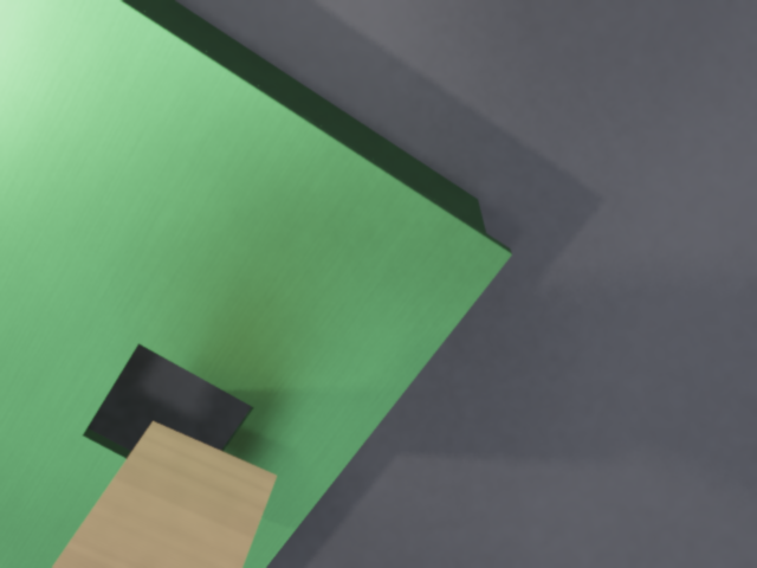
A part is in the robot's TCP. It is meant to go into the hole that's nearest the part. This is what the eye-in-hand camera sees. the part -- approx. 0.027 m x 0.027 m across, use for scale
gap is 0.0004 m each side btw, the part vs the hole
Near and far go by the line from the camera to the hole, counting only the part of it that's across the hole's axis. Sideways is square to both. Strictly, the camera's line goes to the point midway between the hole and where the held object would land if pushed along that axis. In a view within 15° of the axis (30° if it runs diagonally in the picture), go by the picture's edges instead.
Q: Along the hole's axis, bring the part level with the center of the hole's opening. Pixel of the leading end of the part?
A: (208, 458)

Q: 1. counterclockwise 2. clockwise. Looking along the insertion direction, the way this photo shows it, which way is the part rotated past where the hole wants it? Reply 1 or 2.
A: 1

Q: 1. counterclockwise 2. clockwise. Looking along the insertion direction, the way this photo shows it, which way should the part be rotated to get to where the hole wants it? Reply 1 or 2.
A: 2

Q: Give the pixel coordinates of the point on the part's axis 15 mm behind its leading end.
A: (170, 542)

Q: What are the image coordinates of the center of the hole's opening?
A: (167, 421)

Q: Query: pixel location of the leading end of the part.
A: (194, 496)

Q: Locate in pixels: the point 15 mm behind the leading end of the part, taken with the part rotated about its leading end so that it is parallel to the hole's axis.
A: (176, 546)

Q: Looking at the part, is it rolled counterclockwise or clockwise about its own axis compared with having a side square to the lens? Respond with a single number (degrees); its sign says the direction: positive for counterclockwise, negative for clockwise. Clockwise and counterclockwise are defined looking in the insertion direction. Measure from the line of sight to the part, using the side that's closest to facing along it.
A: 3.0

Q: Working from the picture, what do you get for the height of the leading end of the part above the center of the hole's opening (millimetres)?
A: 13.0

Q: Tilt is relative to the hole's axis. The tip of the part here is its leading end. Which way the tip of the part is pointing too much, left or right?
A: It points too much to the right.

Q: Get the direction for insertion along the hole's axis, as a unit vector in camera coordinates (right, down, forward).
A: [0.03, -0.41, 0.91]

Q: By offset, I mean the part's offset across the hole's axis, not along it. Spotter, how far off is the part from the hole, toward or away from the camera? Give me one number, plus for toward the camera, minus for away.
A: -5.3 mm

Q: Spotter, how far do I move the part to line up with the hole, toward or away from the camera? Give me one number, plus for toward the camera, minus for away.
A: +5.3 mm

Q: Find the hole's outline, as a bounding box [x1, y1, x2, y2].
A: [82, 343, 254, 494]

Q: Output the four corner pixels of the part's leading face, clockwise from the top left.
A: (157, 424), (272, 474), (229, 563), (120, 516)
